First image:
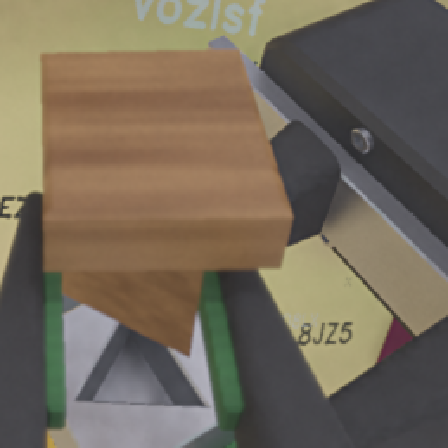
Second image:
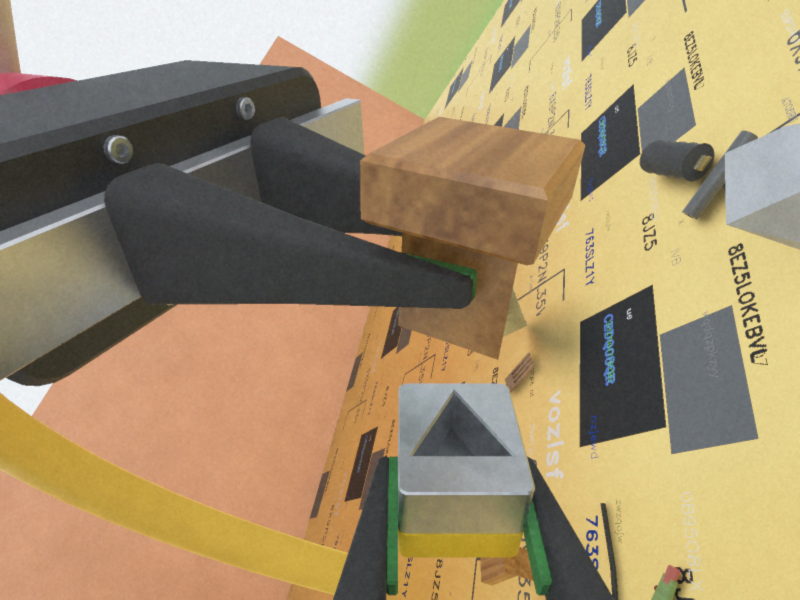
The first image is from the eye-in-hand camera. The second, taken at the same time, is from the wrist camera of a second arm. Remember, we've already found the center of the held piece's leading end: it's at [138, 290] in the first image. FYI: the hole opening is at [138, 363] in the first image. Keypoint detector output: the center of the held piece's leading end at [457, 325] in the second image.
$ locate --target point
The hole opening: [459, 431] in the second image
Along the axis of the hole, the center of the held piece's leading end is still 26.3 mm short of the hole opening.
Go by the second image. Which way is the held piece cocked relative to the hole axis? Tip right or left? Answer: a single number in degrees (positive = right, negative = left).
-2.1
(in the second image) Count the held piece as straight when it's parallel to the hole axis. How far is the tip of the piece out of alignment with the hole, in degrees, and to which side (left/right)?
2.1 degrees, left
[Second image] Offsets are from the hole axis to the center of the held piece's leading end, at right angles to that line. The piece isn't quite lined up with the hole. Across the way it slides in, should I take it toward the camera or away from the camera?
toward
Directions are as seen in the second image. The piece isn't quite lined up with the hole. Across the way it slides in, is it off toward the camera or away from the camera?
away
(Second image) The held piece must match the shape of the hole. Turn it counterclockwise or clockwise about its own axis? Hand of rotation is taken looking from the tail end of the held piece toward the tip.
counterclockwise
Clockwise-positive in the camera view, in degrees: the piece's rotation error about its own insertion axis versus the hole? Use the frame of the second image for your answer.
27.2°
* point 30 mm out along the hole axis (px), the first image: [152, 255]
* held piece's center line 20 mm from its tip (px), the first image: [146, 197]
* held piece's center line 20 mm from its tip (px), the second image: [470, 230]
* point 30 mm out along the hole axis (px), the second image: [471, 320]
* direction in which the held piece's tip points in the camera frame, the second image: [-0.04, 0.82, 0.57]
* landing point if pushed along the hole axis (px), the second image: [449, 419]
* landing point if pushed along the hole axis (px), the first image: [127, 383]
